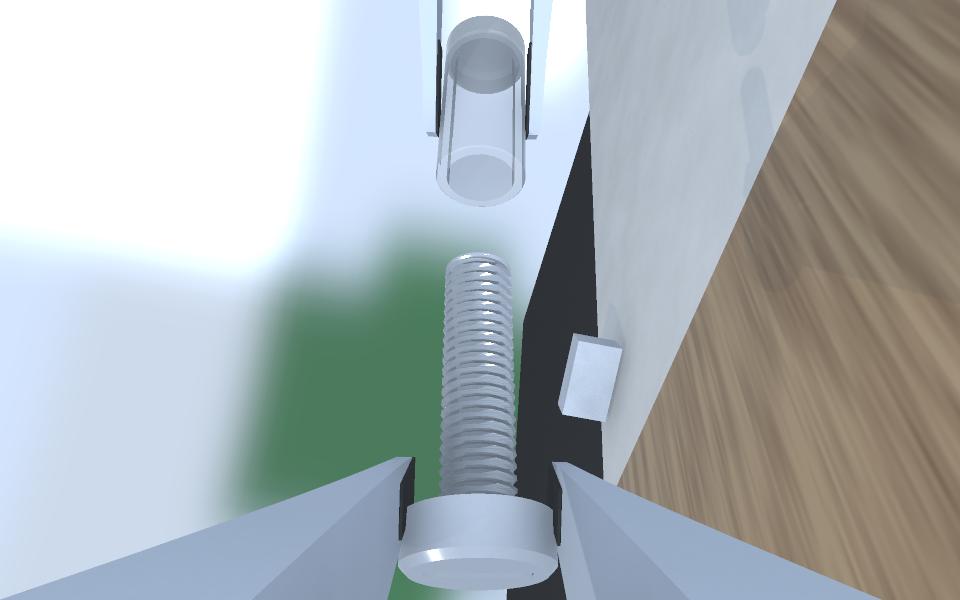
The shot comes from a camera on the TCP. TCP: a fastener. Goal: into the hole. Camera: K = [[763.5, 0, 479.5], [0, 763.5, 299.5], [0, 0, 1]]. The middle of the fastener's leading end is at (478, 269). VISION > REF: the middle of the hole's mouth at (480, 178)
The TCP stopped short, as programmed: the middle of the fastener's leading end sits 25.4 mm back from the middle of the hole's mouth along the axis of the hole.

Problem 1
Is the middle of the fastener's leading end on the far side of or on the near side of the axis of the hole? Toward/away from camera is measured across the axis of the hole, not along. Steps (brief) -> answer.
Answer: Tip at (478, 269), hole at (480, 178)
Gap along the axis ≈ 25.4 mm
Pushed straight in, it lands at (481, 189)
Its miss has a component of 10.9 px to the far side
Scale that way ≈ 2.68 px/mm
Offset = 10.9 / 2.68 = 4.1 mm
Answer: Far side

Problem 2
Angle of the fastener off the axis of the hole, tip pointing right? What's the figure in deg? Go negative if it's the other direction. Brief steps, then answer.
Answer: Tip at (478, 269)
50 mm back along its center line: (478, 473)
If it were straight, that would be at (470, 471)
The difference has a component of 7.8 px right
At about 4.95 px/mm, that's 7.8 / 4.95 = 1.6 mm
Its back end leans asin(1.6 / 50) = 2° that way, so its tip points left
Answer: -2

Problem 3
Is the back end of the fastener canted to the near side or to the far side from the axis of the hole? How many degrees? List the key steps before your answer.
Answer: If it were straight, the fastener would be seen about 54° from end-on
It's seen about 56° from end-on
Its back end leans 56 - 54 = 2° to the far side, so its tip points to the near side
Answer: Far side, 2°

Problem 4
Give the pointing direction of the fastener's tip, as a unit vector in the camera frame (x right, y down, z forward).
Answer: [0.00, -0.85, 0.53]

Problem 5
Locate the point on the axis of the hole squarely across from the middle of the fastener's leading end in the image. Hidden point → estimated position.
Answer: (477, 259)
